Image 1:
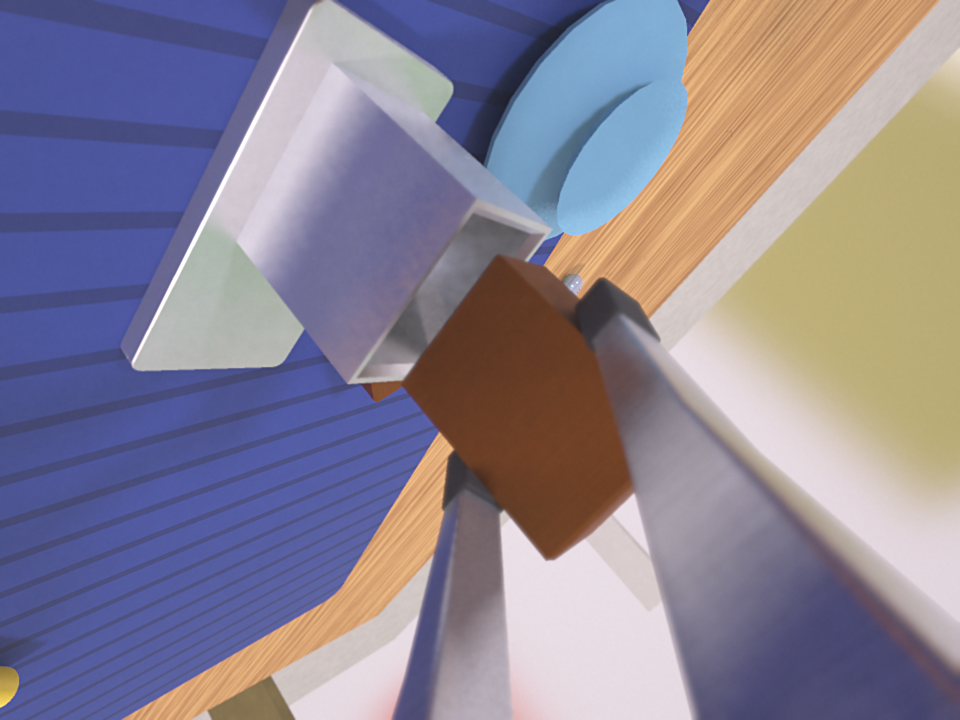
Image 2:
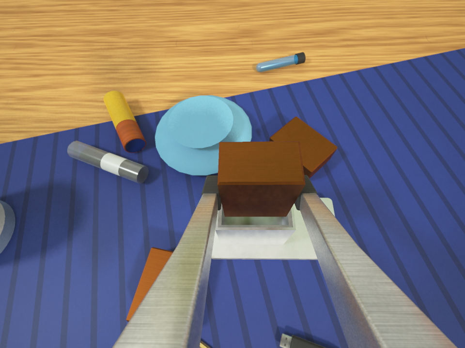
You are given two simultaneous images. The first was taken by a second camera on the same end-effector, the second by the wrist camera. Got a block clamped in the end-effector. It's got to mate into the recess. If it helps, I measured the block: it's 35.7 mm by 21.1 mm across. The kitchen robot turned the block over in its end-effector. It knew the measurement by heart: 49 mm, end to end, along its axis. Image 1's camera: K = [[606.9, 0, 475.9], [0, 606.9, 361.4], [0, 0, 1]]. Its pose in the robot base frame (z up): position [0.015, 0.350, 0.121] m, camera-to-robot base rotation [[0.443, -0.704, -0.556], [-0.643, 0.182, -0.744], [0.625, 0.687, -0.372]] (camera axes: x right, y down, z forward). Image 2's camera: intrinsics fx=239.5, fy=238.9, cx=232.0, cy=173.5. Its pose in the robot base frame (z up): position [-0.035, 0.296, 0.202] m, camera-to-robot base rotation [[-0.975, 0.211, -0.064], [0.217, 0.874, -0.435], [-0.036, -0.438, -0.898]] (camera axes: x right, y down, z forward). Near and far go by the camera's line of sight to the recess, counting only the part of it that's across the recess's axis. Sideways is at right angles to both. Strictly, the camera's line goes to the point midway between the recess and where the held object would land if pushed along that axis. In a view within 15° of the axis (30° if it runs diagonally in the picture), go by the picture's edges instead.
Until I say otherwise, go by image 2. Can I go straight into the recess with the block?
Yes. It's lined up and straight, so push it straight in.
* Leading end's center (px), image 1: (471, 321)
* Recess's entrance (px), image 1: (454, 303)
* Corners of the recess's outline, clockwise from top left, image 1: (476, 217), (536, 238), (437, 368), (367, 371)
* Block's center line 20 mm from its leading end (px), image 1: (531, 385)
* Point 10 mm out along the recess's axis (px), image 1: (482, 333)
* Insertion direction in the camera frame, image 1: [-0.62, -0.69, 0.37]
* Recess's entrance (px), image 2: (254, 203)
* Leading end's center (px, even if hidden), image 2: (254, 200)
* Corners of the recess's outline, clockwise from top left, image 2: (222, 184), (285, 183), (289, 224), (221, 224)
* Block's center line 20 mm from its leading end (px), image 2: (256, 187)
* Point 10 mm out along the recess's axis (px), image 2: (255, 197)
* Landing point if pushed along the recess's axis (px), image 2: (254, 203)
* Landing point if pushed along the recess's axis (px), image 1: (453, 302)
